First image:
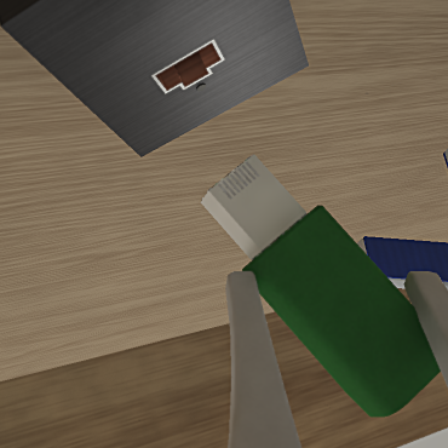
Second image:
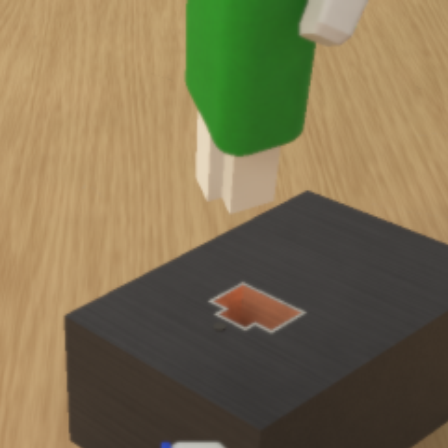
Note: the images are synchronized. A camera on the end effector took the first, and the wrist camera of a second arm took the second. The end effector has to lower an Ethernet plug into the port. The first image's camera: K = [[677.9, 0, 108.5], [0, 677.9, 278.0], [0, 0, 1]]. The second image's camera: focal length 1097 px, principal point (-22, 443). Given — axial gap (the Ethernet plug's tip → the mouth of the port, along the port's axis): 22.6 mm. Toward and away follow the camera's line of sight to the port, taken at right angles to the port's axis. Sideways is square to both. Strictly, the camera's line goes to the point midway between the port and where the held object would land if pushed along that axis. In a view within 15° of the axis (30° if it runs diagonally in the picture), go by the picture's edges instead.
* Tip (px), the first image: (226, 177)
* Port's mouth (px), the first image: (188, 67)
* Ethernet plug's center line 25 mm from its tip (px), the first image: (315, 278)
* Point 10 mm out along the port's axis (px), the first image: (207, 109)
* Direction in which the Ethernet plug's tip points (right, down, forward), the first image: [-0.64, -0.76, 0.11]
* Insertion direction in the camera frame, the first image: [-0.33, -0.89, 0.32]
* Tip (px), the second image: (237, 179)
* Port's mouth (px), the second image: (256, 307)
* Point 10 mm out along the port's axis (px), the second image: (261, 251)
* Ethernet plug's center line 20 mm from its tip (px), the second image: (245, 77)
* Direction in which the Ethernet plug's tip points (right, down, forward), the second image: [0.15, 0.46, 0.87]
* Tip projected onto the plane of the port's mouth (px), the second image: (228, 310)
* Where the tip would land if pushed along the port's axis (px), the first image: (183, 82)
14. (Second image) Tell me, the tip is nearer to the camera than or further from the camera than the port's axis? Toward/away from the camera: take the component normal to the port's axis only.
Nearer
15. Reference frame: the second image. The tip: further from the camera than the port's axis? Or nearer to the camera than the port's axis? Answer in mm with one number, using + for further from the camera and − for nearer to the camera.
-1.3
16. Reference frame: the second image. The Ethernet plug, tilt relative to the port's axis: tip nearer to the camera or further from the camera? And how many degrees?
23 degrees further
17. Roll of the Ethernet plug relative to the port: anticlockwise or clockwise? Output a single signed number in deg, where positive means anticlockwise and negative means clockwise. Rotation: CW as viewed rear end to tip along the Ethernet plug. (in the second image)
-26
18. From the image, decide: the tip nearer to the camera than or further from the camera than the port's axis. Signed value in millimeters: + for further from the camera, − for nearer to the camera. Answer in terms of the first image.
4.0
